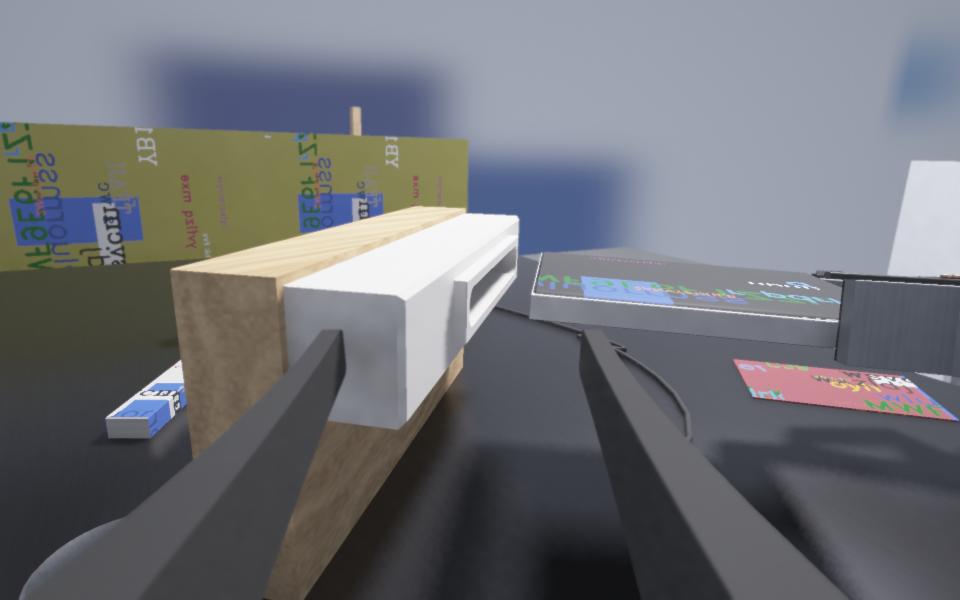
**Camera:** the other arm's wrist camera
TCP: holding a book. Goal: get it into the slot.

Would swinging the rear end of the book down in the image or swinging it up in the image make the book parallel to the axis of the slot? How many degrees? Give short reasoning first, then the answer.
Leading end at (536, 279)
50 mm back along its center line: (679, 291)
If it were straight, that would be at (682, 288)
The difference has a component of 2.7 px down in the image
At about 2.89 px/mm, that's 2.7 / 2.89 = 0.9 mm
Its rear end leans asin(0.9 / 50) = 1° that way, so its leading end points up in the image
Answer: 1° up

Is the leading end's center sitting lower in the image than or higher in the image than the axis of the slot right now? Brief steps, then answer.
Leading end at (536, 279), slot at (497, 278)
Gap along the axis ≈ 14.5 mm
Pushed straight in, it lands at (497, 276)
Its miss has a component of 2.6 px up in the image
Scale that way ≈ 2.73 px/mm
Offset = 2.6 / 2.73 = 1.0 mm
Answer: higher

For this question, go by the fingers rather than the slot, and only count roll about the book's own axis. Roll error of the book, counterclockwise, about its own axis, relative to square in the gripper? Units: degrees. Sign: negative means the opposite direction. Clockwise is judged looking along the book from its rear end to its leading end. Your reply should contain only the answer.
9

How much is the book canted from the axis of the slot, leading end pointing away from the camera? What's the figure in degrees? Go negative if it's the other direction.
-5

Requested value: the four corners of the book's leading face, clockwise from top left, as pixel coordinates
(541, 252), (540, 269), (529, 317), (531, 293)

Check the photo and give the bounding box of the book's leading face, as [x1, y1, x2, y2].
[529, 252, 541, 317]

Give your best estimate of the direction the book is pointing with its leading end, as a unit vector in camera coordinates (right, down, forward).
[-0.99, -0.09, 0.12]

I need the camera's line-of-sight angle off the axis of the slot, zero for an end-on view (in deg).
80
